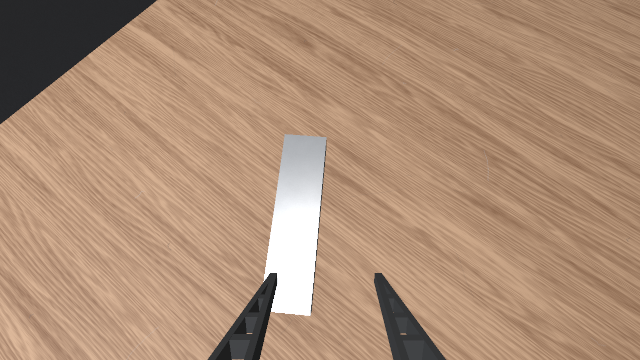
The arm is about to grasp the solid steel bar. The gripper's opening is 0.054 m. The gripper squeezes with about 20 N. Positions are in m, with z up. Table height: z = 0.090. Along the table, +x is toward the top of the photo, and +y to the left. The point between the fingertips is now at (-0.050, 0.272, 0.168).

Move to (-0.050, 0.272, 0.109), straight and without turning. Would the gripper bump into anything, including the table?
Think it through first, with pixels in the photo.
Path of the gripper's tip: (325, 277) to (325, 276)
Height above the table: 0.078 m to 0.019 m
After 0.054 m, a finger hits the solid steel bar at (285, 280).
Answer: Yes.
